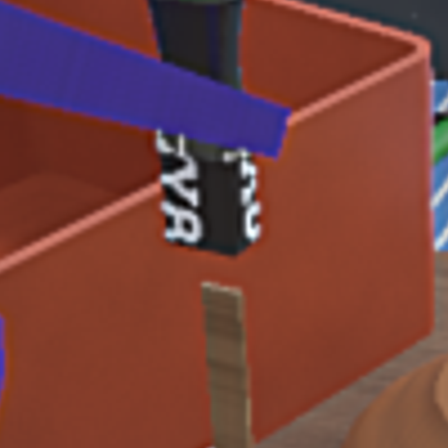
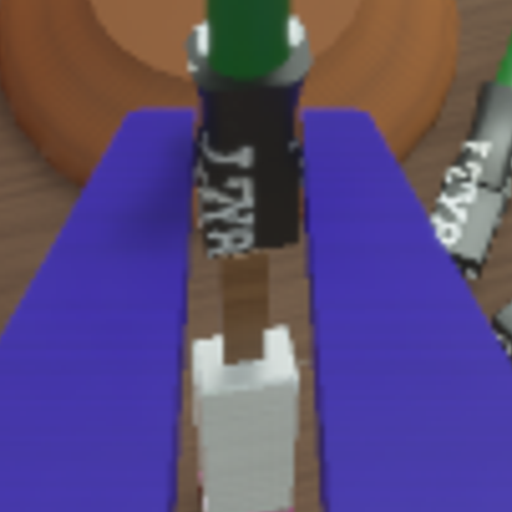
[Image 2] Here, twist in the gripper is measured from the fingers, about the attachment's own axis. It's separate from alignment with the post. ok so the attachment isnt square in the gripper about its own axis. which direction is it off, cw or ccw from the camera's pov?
ccw
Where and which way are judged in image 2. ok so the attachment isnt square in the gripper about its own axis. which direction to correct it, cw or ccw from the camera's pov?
cw
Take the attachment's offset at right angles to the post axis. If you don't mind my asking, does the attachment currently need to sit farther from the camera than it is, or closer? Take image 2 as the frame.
farther
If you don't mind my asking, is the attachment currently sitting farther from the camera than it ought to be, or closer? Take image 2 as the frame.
closer
